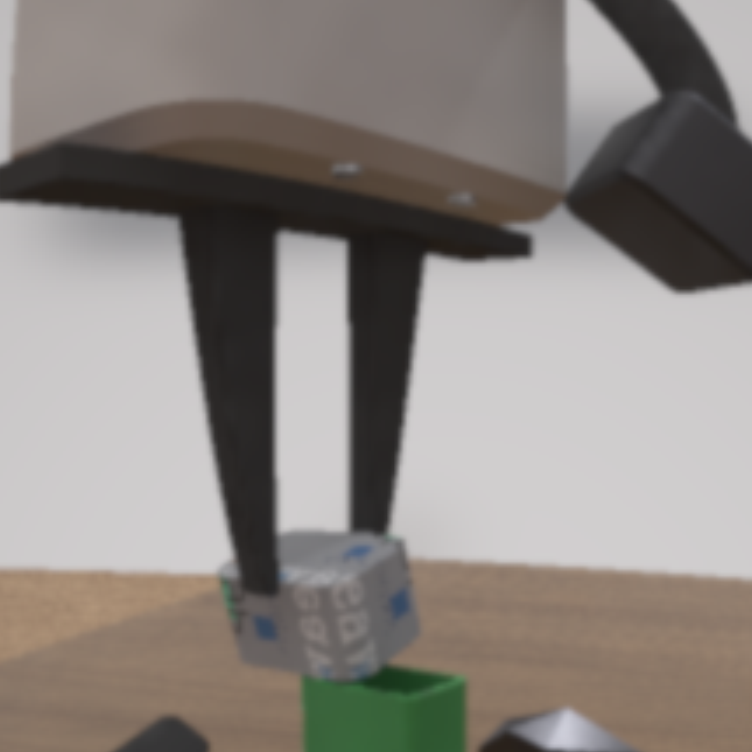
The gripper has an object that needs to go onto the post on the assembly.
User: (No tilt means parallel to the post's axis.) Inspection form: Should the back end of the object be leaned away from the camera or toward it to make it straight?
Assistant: The back end should be leaned 12° away from the camera.

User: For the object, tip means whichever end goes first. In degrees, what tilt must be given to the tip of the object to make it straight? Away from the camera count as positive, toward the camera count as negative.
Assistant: -12°

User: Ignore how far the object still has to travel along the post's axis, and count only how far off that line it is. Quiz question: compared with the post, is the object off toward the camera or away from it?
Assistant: Away from it

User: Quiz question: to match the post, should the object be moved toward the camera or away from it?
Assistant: Toward it

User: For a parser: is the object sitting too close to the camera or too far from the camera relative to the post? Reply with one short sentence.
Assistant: It is too far from the camera.

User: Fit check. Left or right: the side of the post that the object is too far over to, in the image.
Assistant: Left

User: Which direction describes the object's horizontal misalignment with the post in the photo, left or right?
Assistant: Left

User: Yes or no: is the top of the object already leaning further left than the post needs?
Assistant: yes

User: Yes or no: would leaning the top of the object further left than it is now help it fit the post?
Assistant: no
